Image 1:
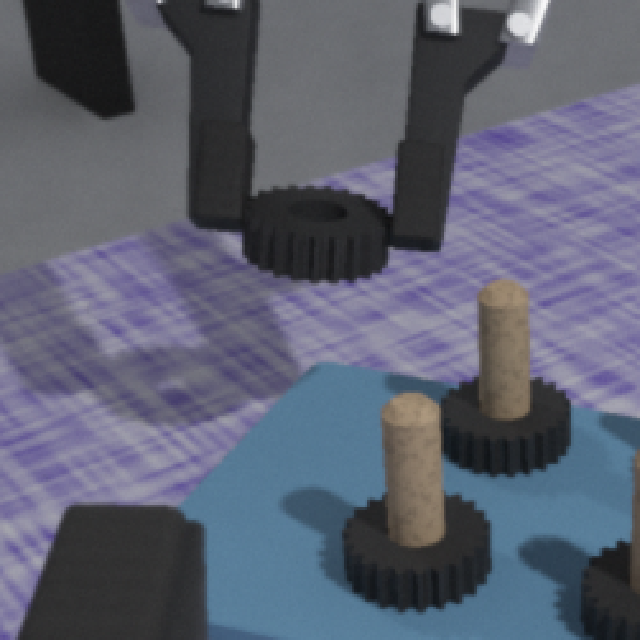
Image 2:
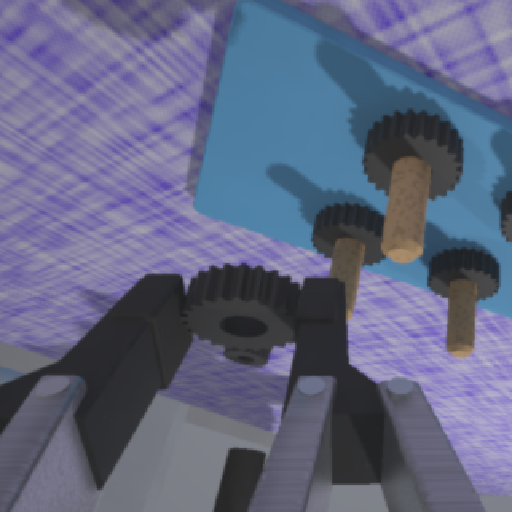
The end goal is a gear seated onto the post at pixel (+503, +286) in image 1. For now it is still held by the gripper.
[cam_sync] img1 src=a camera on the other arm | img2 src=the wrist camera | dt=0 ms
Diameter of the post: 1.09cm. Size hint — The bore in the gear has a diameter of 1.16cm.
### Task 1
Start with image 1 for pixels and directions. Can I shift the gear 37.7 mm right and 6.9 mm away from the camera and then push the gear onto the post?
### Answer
No. Tilt the gear's back end 7.6° left and 3.5° towards the camera, pivoting on its leading end. Then make that move, and push it straight on.
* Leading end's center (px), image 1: (315, 255)
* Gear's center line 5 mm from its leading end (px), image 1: (316, 231)
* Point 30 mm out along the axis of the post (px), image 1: (501, 151)
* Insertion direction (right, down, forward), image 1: [0.00, 0.83, 0.55]
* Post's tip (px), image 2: (400, 256)
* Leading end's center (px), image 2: (249, 294)
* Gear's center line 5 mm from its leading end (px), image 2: (246, 311)
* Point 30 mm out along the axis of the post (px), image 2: (386, 367)
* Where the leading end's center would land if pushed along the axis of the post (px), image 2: (261, 253)
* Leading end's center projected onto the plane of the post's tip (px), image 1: (320, 310)
